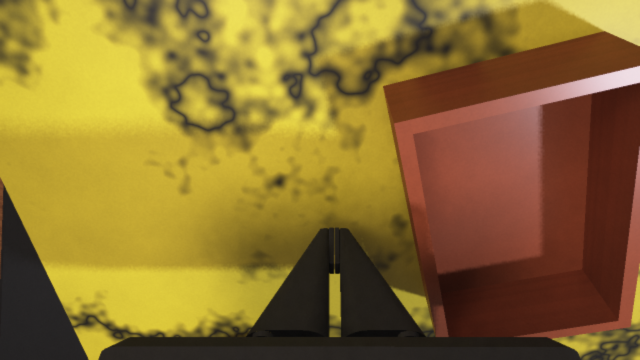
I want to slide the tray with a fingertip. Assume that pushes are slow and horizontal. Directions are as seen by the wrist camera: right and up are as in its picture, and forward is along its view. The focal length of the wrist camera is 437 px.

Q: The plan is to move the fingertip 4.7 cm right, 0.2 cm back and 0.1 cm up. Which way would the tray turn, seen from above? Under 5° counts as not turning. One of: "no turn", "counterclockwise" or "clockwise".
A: counterclockwise

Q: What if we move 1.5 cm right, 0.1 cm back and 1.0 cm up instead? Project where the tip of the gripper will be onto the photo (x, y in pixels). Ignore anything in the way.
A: (377, 202)
